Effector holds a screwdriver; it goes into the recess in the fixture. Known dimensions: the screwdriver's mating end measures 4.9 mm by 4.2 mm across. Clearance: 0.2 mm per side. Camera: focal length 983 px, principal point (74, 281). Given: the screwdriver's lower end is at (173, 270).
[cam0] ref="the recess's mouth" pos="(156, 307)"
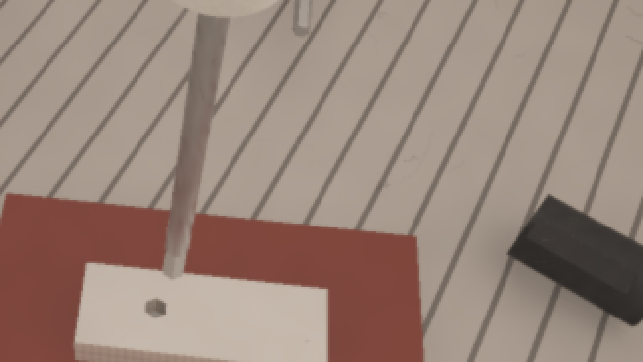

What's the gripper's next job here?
Tilt the screwdriver's top 2 deg to the far side, pivoting on its tip. Move the screwdriver 3 mm left and 4 mm to the near side. Then guide it straight in.
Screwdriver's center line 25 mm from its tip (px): (183, 207)
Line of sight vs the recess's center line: 31 deg
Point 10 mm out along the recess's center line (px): (159, 284)
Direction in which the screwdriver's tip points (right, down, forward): [0.01, 0.49, 0.87]
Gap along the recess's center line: 11 mm
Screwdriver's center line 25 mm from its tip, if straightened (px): (183, 202)
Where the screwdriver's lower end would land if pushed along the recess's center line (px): (169, 295)
